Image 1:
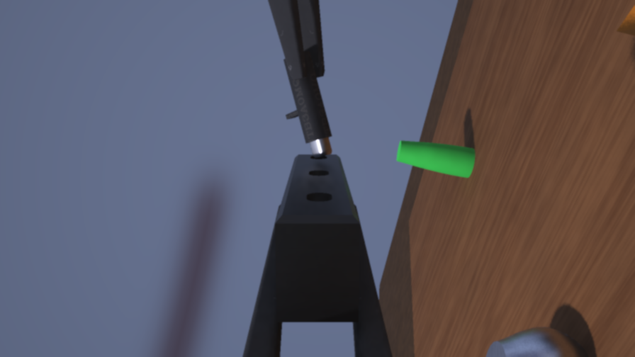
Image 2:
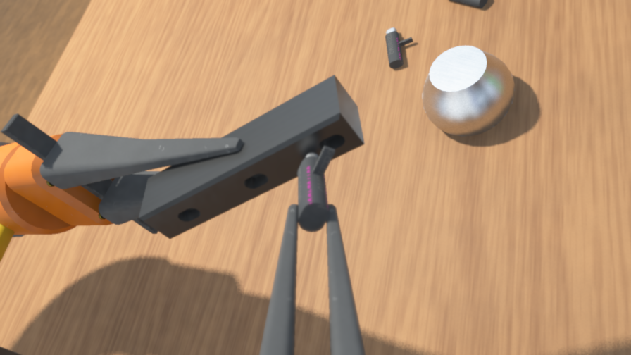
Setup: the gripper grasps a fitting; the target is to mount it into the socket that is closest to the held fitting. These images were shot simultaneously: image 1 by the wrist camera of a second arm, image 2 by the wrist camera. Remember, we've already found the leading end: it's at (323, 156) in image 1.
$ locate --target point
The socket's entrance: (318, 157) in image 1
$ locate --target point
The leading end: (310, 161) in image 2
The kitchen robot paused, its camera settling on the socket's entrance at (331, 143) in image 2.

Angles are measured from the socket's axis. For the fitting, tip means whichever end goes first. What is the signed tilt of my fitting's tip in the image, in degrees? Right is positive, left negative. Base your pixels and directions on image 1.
15°

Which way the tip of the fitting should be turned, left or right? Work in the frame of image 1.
It should be turned to the left.

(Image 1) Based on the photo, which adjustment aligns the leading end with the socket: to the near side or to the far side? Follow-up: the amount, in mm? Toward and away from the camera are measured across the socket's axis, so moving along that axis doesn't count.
far side, 10.6 mm

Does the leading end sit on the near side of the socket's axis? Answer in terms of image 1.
yes

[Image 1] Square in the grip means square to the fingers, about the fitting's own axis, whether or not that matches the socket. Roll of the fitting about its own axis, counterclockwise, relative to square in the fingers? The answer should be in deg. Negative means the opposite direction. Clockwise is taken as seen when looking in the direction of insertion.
-23

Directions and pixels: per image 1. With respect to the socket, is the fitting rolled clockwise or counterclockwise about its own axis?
counterclockwise

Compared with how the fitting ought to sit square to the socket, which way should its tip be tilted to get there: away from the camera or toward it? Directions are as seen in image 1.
Away from the camera

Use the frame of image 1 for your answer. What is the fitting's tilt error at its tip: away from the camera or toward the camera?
The tip is off by 8° toward the camera.
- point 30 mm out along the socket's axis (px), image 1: (318, 78)
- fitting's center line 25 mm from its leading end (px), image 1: (305, 89)
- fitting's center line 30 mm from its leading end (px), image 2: (312, 204)
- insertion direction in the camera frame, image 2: [-0.06, -0.72, 0.69]
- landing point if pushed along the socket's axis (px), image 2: (309, 158)
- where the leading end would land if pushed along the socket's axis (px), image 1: (323, 161)

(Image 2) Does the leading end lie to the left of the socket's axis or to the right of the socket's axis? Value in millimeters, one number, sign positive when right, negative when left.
-8.7

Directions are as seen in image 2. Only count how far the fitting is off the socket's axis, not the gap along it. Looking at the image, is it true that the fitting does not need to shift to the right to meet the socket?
No
